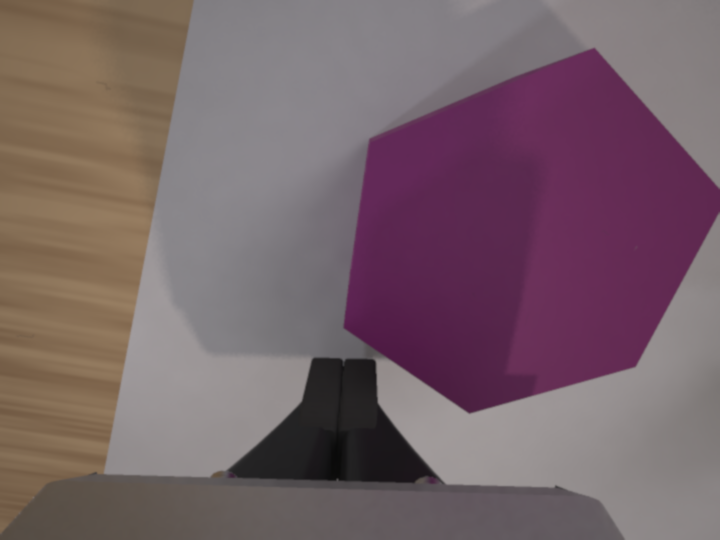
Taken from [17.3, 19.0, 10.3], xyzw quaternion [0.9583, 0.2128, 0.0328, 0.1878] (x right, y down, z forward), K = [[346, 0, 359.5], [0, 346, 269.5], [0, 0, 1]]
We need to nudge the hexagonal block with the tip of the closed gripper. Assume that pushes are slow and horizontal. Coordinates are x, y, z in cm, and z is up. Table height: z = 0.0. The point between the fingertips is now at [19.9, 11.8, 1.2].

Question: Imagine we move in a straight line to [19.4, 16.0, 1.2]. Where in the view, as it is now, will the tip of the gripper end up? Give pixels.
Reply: [390, 269]

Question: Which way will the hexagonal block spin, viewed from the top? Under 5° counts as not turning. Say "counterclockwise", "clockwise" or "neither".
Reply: clockwise
